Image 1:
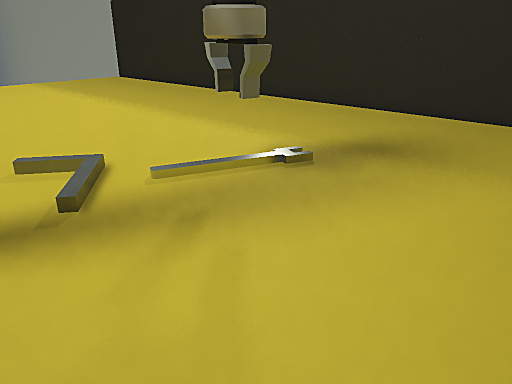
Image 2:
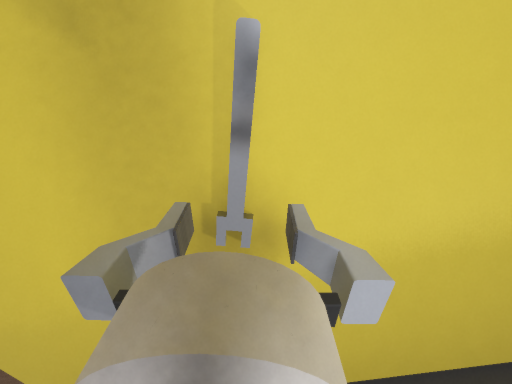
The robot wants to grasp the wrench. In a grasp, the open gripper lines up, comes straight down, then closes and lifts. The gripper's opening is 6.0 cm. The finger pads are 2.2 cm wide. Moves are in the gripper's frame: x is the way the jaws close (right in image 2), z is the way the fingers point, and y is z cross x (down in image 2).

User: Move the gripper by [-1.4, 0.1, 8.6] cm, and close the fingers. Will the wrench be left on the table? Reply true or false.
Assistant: false

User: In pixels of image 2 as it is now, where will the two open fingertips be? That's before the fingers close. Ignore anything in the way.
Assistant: [200, 166] and [262, 167]

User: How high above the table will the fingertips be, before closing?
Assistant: 0.5 cm
